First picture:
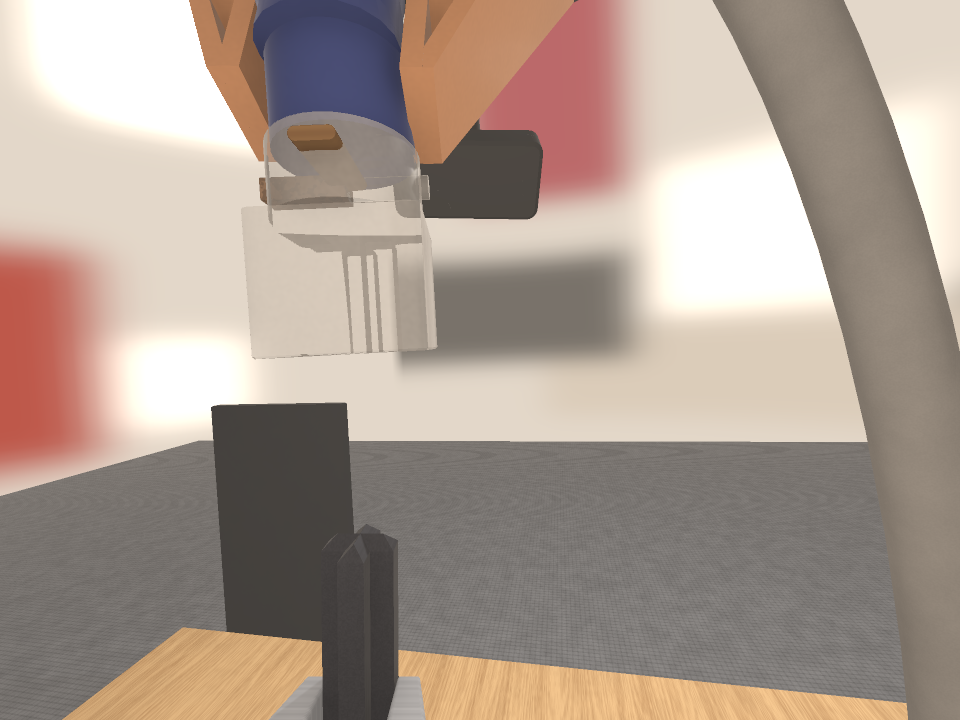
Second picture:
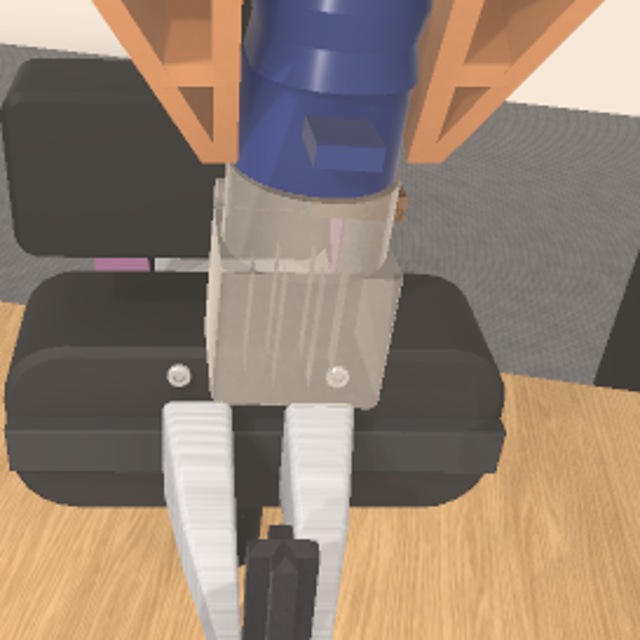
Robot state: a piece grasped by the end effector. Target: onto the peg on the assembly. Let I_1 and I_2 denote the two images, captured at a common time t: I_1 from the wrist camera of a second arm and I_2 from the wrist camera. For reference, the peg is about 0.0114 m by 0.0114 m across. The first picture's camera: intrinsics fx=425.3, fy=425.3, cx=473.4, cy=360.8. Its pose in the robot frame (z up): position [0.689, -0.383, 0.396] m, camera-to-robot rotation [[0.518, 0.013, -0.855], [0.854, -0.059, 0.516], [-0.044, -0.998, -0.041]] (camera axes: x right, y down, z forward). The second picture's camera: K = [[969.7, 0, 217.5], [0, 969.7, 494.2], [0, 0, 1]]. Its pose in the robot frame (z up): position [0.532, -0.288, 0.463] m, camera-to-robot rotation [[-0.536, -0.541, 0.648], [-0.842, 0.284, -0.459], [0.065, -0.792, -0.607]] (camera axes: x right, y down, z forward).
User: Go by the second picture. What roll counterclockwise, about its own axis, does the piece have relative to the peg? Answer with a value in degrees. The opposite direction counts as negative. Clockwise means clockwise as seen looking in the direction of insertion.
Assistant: 2
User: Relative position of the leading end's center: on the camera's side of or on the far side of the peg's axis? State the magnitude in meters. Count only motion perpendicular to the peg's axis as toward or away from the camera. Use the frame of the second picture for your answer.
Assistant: far side, 0.0036 m
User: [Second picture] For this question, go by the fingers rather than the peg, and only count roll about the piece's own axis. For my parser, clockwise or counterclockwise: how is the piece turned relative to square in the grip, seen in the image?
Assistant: counterclockwise
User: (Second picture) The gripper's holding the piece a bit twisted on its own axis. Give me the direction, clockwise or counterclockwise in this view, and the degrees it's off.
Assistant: Counterclockwise, 3°
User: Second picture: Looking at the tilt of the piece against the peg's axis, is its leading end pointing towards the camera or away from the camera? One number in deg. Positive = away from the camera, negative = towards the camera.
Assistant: -1
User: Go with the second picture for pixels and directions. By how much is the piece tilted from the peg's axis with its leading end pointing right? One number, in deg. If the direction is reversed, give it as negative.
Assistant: -3
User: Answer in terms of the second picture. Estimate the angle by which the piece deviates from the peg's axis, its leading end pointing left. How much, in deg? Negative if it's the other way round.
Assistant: 3
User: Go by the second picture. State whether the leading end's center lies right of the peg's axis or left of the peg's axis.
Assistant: left
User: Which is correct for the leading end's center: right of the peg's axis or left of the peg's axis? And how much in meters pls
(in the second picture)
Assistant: left, 0.0016 m
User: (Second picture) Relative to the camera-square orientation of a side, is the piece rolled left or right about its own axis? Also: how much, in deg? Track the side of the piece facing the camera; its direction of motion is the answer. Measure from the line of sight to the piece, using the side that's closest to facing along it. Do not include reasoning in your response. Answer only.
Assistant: right, 10°
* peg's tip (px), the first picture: (360, 533)
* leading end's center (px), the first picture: (359, 353)
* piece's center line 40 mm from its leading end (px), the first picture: (342, 79)
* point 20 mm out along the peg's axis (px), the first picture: (359, 409)
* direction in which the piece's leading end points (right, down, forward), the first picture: [0.05, 1.00, 0.04]
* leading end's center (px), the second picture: (286, 364)
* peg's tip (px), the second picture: (283, 539)
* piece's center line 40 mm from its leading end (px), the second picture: (327, 62)
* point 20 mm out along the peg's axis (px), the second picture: (292, 433)
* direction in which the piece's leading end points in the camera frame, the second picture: [-0.07, 0.79, 0.61]
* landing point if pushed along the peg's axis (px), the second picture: (274, 523)
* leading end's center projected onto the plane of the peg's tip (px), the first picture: (361, 544)
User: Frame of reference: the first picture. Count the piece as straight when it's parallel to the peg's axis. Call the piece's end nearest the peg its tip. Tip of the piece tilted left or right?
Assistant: Right
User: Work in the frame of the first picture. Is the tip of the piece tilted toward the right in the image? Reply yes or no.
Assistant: yes
